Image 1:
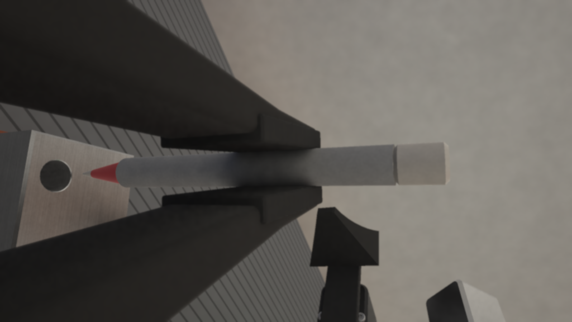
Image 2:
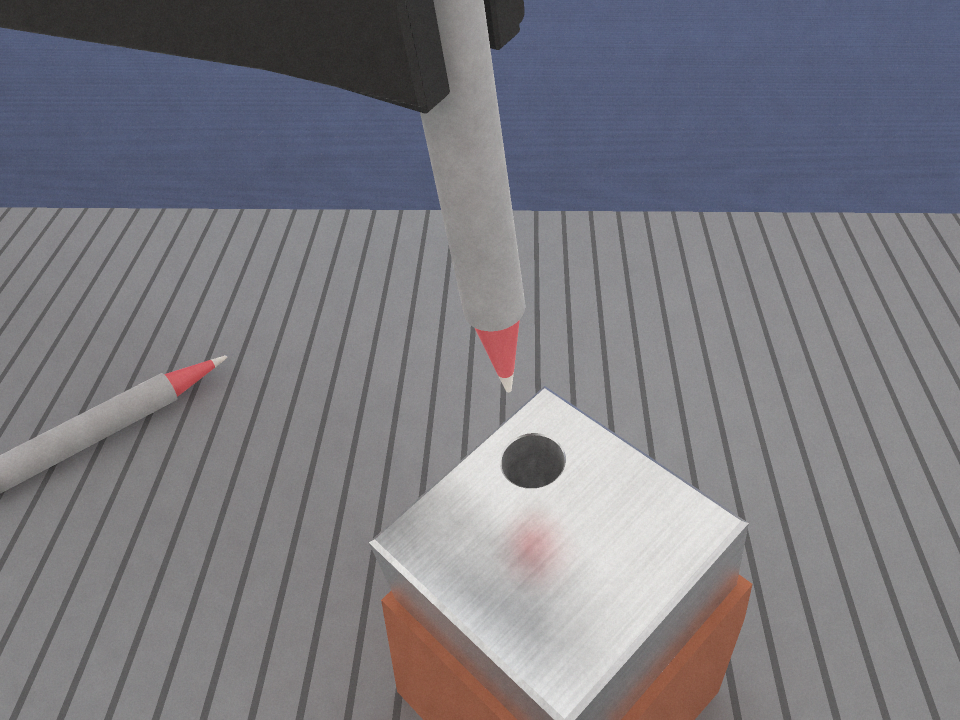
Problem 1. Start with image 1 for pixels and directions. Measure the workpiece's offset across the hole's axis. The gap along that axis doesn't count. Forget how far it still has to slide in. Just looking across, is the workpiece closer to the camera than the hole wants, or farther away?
closer
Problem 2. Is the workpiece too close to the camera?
Yes.
